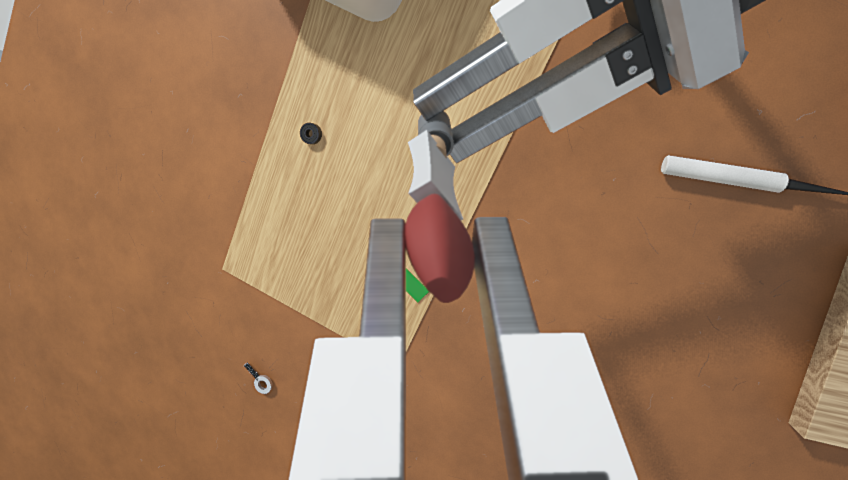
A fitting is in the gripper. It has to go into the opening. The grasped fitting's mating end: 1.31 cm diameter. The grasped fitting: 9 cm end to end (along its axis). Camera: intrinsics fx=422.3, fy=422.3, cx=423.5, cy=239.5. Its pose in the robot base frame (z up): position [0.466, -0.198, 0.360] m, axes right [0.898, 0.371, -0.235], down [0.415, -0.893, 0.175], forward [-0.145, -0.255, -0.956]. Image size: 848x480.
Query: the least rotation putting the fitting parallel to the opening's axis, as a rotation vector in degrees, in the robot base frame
[0, 0, 0]

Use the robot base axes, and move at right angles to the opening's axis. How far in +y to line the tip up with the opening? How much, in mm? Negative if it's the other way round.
-1.2

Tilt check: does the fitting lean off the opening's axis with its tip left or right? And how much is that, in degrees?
0°

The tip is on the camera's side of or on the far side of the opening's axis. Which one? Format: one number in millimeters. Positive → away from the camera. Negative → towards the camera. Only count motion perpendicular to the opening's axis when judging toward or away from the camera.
-2.9

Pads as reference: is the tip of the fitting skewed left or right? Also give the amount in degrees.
0°

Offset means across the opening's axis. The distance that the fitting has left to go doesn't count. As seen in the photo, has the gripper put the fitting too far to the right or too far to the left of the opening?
It has put it too far to the left.

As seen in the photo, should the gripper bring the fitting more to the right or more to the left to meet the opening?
It should bring it more to the right.

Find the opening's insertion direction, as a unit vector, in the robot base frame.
[-0.41, 0.40, -0.82]
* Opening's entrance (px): (436, 145)
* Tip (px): (431, 146)
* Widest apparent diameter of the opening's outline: 30 px
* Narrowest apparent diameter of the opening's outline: 26 px
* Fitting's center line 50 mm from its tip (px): (437, 212)
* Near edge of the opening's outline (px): (435, 132)
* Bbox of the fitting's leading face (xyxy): [418, 135, 444, 158]
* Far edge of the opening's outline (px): (437, 158)
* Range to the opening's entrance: 21.4 cm
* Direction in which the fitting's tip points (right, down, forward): [-0.03, -0.68, 0.74]
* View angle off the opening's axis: 30°
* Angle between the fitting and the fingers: 0°
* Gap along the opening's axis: 5.8 mm
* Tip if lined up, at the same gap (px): (436, 151)
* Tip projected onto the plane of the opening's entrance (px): (431, 140)
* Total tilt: 0°
